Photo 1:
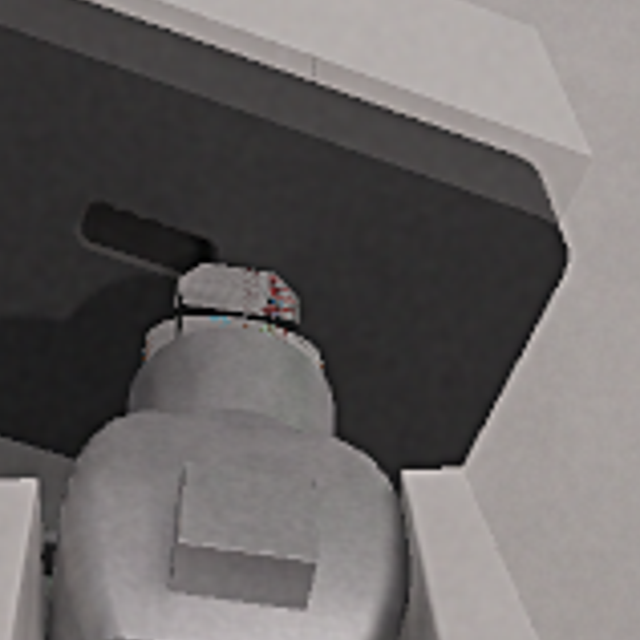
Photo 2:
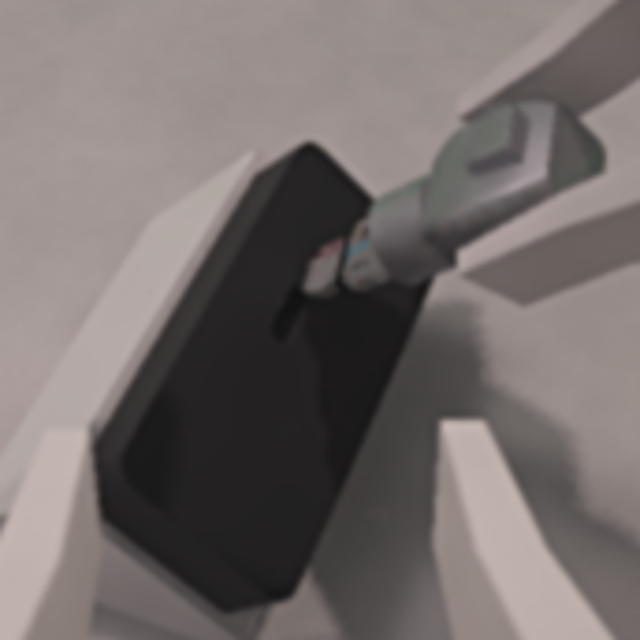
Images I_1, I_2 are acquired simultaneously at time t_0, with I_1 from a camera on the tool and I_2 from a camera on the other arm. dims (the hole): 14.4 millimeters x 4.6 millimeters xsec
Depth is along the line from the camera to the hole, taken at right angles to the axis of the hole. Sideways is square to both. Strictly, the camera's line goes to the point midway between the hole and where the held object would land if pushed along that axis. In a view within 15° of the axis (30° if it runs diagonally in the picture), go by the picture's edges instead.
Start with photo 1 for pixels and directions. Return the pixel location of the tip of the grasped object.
[237, 275]
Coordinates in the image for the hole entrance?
[147, 242]
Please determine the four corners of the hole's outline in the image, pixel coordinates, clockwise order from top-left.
[89, 201], [218, 245], [203, 282], [76, 239]
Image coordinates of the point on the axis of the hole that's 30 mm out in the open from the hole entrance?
[132, 378]
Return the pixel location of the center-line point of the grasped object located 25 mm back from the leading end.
[231, 402]
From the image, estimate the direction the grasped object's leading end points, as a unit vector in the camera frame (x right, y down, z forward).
[0.05, -0.61, 0.79]
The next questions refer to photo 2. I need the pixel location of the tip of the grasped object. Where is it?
[310, 277]
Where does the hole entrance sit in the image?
[291, 313]
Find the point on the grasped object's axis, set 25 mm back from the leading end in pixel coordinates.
[395, 240]
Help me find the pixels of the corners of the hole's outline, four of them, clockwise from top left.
[295, 282], [310, 296], [286, 345], [270, 330]
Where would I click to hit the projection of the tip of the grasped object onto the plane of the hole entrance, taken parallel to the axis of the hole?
[307, 279]
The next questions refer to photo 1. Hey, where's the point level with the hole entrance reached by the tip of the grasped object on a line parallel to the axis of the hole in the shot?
[237, 271]
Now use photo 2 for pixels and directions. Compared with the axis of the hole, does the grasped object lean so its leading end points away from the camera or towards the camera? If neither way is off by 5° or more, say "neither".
neither
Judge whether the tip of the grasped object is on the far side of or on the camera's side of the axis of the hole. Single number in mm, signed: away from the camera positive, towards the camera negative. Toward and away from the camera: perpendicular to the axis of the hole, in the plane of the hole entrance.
+8.9
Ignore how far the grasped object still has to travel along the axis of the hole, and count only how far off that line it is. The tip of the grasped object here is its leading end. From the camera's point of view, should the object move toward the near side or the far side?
Toward the near side.
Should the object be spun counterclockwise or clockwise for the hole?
Clockwise
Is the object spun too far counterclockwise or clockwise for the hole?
Counterclockwise
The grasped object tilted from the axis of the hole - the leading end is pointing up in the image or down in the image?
up
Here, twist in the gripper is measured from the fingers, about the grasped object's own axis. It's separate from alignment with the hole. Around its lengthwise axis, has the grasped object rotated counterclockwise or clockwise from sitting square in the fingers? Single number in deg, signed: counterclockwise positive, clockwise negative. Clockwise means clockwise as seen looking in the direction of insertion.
-10
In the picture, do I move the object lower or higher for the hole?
Move it lower in the picture.
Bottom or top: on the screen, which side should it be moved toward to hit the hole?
bottom
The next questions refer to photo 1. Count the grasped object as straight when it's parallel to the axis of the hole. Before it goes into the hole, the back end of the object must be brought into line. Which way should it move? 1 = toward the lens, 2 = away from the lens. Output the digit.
1
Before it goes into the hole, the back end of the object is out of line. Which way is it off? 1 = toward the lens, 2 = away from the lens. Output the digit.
2
